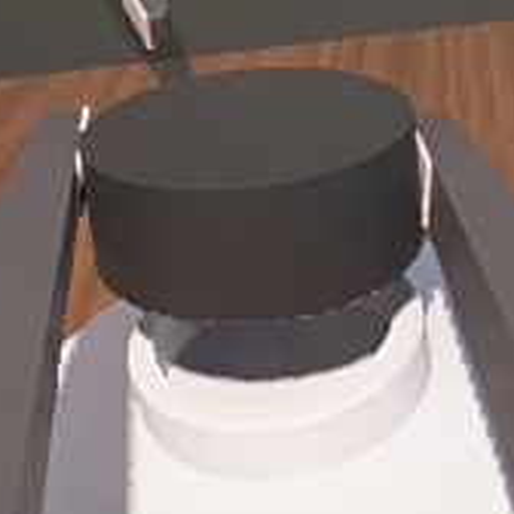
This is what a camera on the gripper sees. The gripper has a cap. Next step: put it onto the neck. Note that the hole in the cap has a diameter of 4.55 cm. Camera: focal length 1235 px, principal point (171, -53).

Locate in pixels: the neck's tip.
(271, 321)
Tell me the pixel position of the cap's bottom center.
(258, 240)
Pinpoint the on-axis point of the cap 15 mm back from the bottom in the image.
(247, 145)
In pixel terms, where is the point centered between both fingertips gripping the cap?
(245, 135)
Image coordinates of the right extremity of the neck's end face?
(411, 289)
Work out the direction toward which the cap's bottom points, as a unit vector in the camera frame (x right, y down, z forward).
[0.12, 0.97, 0.21]
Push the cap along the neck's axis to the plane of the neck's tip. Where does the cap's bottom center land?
(272, 302)
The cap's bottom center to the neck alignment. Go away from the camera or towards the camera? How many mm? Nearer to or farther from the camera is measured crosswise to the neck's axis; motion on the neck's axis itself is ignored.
Towards, 4.5 mm
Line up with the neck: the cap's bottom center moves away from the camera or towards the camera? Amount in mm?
Towards, 4.5 mm
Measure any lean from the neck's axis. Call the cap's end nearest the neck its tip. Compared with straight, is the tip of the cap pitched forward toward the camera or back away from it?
The tip is pitched forward toward the camera.
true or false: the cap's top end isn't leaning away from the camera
false
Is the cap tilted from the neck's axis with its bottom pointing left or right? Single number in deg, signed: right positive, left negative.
-6
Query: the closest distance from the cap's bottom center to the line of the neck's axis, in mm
4.5 mm
